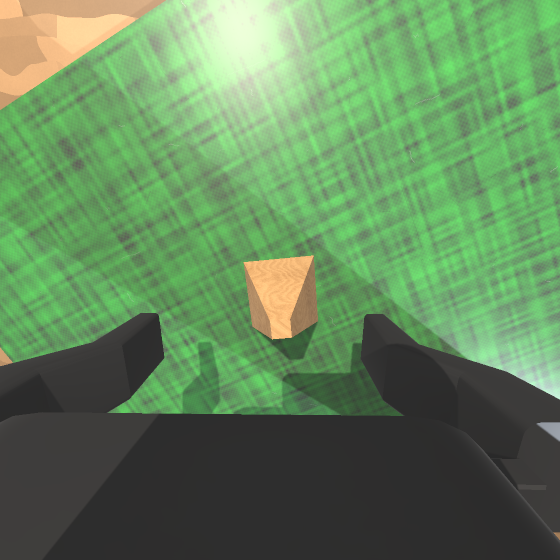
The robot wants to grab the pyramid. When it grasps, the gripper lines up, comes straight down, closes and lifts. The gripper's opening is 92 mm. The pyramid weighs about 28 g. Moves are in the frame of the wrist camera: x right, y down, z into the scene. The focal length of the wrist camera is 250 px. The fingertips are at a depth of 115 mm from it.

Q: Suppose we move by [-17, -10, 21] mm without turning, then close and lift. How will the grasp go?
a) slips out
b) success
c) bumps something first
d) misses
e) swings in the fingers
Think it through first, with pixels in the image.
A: Open fingertips: [149, 309] and [318, 310]
Their height above the table: 32 mm
Way in: clear.
The fingers overlap it by 24 mm from their tips.
Width at the pads: 24 mm
Once gripped, the pads press on it about 20° from head-on.
Weight: about 28 g
Center of mass: [281, 300], 0 mm horizontally from the middle of where it's gripped
The pads can hold that.
Answer: b
